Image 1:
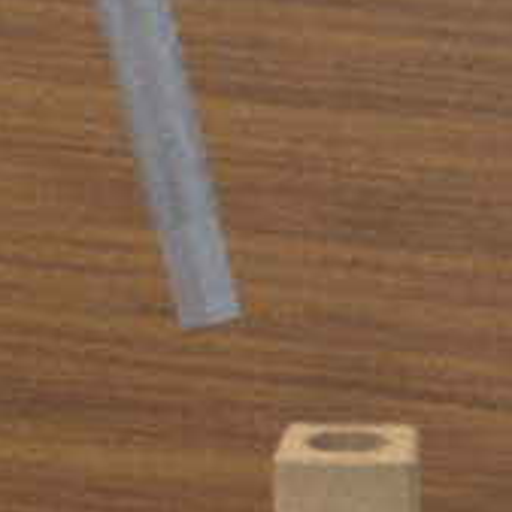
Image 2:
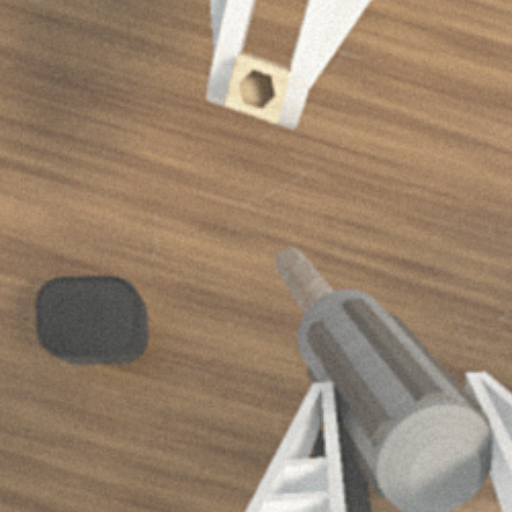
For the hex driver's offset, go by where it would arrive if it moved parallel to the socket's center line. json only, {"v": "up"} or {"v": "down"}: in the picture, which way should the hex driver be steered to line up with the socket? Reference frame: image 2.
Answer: {"v": "up"}
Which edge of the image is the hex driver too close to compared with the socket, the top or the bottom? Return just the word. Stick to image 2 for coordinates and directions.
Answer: bottom
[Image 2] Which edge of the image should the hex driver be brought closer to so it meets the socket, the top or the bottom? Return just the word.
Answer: top
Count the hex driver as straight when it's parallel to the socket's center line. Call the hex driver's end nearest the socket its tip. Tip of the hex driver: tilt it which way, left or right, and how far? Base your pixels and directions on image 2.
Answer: 11° to the right
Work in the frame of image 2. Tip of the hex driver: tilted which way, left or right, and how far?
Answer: 11° to the left
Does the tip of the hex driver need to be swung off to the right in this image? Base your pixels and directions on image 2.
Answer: Yes.
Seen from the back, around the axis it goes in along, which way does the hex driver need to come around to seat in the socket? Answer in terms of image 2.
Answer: Counterclockwise
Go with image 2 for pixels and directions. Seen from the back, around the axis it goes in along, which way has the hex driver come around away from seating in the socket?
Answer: Clockwise
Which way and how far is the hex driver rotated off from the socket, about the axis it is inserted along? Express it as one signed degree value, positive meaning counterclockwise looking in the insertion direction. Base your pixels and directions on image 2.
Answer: -18°
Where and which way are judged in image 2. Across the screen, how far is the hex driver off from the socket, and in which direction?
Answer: 5 mm to the right
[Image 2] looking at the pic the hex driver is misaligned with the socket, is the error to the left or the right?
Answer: to the right
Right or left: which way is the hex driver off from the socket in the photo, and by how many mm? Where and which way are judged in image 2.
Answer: Right, 5 mm
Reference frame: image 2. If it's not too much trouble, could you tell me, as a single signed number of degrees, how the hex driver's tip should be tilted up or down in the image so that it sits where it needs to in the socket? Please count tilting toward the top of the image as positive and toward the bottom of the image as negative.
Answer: -4°
